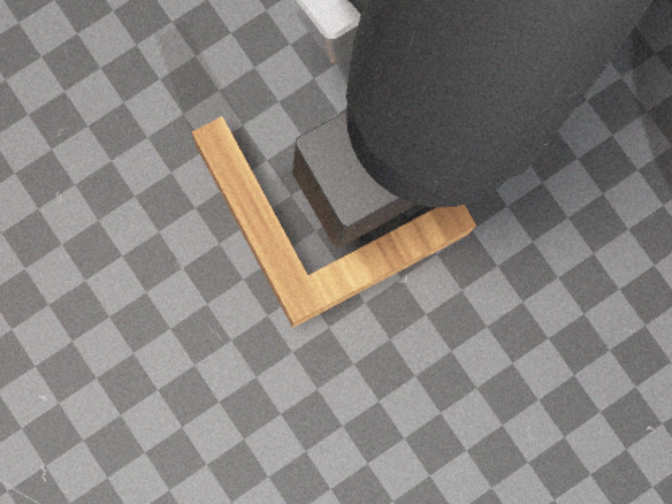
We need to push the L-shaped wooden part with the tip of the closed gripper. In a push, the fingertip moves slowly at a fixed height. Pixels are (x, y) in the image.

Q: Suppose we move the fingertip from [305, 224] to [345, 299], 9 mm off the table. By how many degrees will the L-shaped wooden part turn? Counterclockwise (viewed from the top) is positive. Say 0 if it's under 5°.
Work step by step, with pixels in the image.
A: In the image, it goes mostly down.
The center of mass is at [315, 237].
The push's line passes through the center of mass.
Pushing down, through the center of mass, slides it with almost no turn.
Answer: 0
